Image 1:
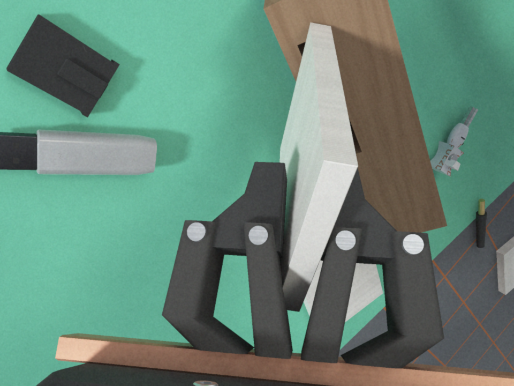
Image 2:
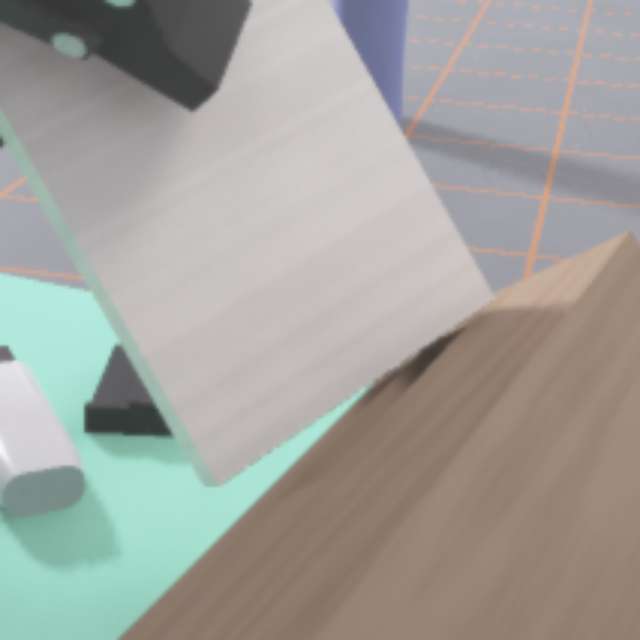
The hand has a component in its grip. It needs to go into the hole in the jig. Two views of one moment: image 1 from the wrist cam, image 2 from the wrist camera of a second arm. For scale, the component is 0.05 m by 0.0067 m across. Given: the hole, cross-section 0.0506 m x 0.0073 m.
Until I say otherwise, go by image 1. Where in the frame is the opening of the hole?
x=332, y=103
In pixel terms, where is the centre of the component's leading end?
x=302, y=93
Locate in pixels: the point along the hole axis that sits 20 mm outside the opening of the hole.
x=336, y=133
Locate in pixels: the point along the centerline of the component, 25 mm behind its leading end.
x=304, y=131
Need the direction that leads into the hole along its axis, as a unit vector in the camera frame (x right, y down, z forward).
[0.06, -0.66, 0.75]
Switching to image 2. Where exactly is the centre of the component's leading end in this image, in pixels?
x=355, y=389
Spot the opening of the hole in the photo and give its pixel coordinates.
x=382, y=402
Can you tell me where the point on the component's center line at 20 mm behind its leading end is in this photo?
x=285, y=266
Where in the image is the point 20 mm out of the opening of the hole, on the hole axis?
x=308, y=272
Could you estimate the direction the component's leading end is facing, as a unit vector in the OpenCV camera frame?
[0.49, 0.87, 0.05]
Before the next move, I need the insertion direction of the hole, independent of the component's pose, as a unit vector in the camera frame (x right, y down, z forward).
[0.49, 0.87, 0.05]
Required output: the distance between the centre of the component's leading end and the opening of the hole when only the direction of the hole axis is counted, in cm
0.1
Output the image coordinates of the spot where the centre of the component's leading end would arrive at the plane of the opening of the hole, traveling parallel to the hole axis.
x=360, y=397
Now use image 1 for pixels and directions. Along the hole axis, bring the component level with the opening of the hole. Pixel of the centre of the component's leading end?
x=302, y=91
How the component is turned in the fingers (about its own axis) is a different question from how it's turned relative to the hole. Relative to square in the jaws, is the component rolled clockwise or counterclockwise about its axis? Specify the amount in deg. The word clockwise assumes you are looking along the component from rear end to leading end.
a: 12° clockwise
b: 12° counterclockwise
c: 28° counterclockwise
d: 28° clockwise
a
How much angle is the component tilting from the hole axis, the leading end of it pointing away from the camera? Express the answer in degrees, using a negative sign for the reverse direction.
0
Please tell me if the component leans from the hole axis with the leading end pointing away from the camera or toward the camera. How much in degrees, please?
0°
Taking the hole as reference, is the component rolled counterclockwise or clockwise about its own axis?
clockwise
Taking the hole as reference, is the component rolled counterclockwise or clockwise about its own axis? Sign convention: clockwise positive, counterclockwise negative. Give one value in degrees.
35
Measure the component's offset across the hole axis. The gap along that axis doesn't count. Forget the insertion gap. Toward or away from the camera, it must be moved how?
Away from the camera
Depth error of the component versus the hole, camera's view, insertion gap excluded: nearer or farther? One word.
nearer
